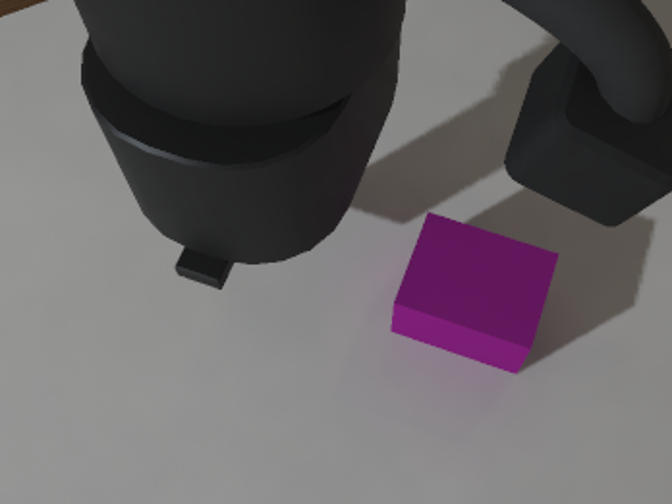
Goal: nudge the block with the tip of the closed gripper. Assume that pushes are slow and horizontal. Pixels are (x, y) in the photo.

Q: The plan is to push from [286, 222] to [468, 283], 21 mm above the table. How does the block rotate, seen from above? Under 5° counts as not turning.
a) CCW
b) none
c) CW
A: b
